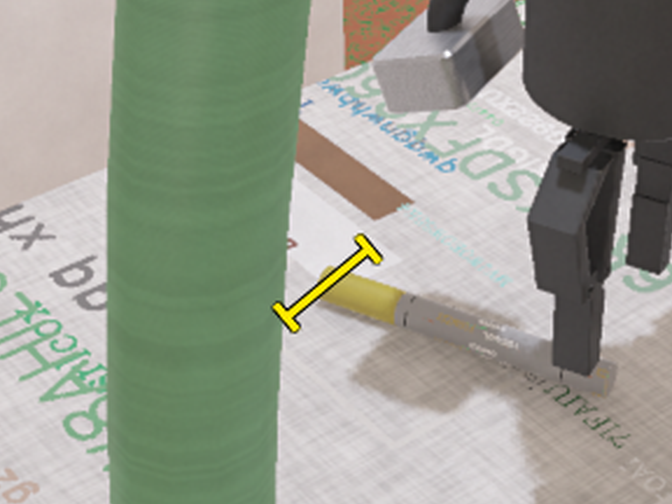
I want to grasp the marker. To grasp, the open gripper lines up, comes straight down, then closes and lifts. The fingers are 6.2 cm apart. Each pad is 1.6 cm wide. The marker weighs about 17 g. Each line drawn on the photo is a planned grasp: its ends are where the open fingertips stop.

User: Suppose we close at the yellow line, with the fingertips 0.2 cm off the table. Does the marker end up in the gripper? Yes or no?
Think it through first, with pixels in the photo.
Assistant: Open fingertips: (286, 317) and (368, 249)
Way in: clear.
The fingers overlap it by 1.4 cm from their tips.
Width at the pads: 1.6 cm
Once gripped, the pads press on it head-on.
Weight: about 17 g
Center of mass: (462, 329), 6.8 cm horizontally from the middle of where it's gripped
The pads can hold that.
Answer: Yes
